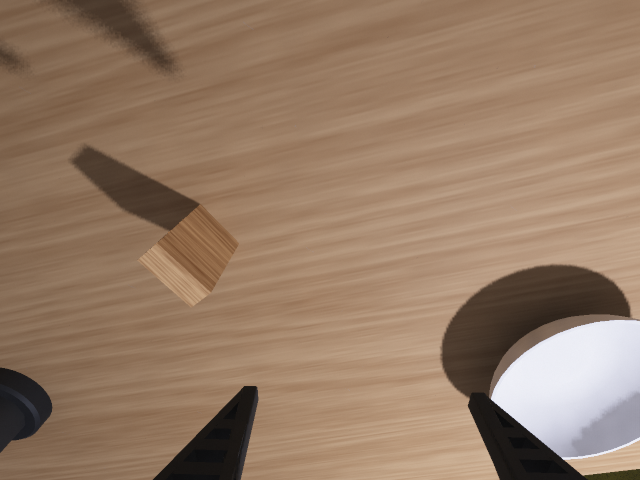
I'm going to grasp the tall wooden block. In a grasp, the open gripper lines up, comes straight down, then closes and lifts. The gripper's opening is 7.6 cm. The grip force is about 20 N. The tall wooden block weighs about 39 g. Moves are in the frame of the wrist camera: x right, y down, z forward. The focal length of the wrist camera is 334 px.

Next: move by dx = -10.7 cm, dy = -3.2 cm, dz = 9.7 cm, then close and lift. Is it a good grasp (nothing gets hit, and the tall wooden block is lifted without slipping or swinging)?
Yes.

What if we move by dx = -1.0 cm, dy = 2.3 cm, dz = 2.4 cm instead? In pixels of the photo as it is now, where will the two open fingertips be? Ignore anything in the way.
(246, 420) and (421, 426)
